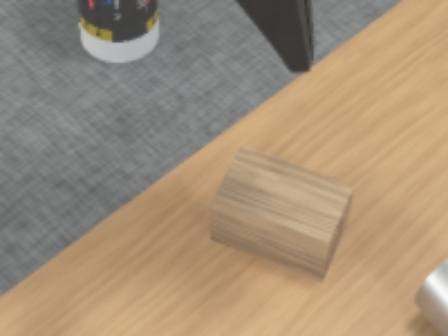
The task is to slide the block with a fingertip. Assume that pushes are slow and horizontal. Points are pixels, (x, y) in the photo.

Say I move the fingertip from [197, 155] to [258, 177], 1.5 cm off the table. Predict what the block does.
It slides, and turns clockwise by about 10° (seen from above).
